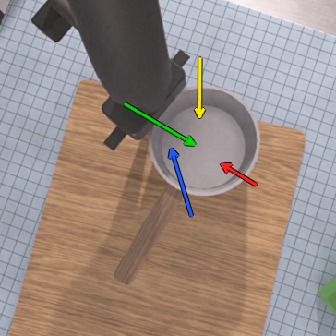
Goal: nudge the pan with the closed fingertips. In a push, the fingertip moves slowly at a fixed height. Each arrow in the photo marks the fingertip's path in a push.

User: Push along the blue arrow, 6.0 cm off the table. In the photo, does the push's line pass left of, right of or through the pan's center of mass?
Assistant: Left of it

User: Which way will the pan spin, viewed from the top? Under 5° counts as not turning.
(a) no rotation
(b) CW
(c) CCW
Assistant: b
